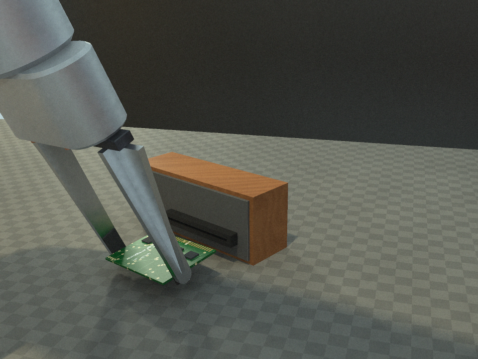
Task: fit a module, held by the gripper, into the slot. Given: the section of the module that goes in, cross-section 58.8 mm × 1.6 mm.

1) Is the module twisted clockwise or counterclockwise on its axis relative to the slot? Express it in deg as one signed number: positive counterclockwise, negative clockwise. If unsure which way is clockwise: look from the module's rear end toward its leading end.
4

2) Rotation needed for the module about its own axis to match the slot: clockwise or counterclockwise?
Clockwise

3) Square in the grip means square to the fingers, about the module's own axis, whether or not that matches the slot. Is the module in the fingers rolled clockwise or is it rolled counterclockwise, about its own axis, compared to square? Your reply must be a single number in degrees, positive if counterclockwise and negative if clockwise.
0

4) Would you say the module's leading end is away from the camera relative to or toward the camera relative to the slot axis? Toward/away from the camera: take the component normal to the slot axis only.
Toward

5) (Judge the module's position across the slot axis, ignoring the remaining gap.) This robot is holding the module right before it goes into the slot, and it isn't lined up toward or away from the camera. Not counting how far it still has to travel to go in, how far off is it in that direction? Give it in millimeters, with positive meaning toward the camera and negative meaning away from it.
+7.2 mm

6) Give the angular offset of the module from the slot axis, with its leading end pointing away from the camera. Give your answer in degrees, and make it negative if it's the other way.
-4

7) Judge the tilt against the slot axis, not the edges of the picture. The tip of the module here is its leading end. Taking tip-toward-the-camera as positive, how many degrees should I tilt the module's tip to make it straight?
-4 degrees

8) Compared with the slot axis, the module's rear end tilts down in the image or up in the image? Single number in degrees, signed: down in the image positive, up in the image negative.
5

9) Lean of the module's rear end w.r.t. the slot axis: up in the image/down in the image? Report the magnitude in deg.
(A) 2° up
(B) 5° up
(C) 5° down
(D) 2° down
C

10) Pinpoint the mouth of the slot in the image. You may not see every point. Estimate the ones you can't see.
(195, 228)

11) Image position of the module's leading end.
(185, 240)

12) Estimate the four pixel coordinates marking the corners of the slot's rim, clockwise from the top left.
(167, 216), (226, 239), (226, 242), (167, 219)

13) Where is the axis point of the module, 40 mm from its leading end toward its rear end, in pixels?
(137, 268)

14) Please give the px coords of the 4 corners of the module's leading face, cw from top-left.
(157, 230), (215, 249), (215, 251), (158, 232)

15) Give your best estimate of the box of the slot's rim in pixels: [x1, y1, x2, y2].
[167, 216, 226, 242]

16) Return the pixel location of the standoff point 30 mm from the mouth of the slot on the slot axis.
(162, 243)

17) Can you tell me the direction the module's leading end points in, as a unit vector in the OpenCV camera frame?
[0.67, -0.35, 0.65]

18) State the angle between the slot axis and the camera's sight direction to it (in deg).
52°

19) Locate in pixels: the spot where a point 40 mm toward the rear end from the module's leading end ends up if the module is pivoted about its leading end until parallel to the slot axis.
(136, 261)

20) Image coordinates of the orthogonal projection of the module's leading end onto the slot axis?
(176, 237)
